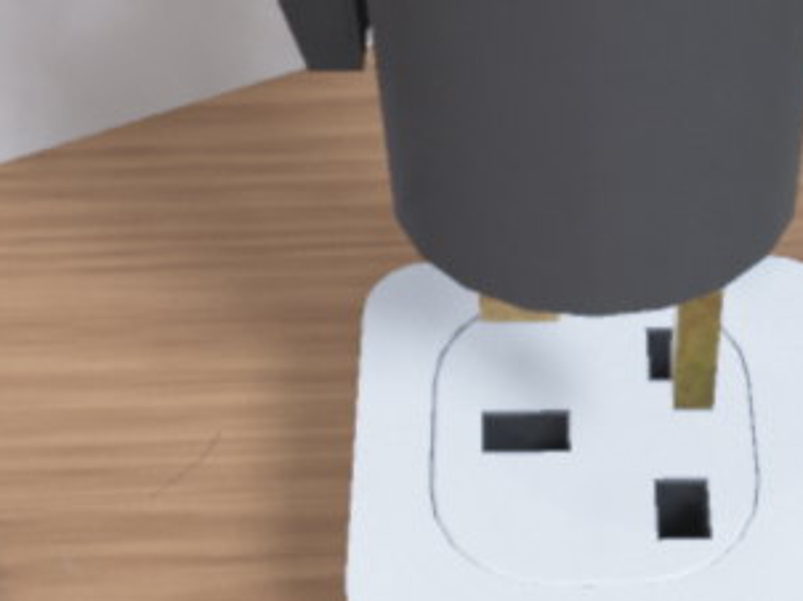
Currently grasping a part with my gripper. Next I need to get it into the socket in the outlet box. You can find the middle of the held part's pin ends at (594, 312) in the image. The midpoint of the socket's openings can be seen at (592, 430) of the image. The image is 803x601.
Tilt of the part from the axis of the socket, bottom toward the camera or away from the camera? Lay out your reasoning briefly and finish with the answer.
Bottom at (594, 312)
30 mm back along its center line: (594, 51)
If it were straight, that would be at (594, 67)
The difference has a component of 17.2 px away from the camera
At about 7.81 px/mm, that's 17.2 / 7.81 = 2.2 mm
Its top leans asin(2.2 / 30) = 4° that way, so its bottom points toward the camera
Answer: Toward
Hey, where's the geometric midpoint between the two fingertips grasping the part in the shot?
(594, 37)
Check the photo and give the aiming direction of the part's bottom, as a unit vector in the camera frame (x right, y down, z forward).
[0.00, 0.57, 0.82]
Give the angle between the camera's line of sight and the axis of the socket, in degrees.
39°
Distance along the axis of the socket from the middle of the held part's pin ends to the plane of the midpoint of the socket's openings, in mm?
19.3 mm
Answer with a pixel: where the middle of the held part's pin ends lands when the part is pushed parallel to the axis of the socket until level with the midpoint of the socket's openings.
(594, 432)
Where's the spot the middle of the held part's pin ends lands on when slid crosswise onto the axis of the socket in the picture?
(592, 310)
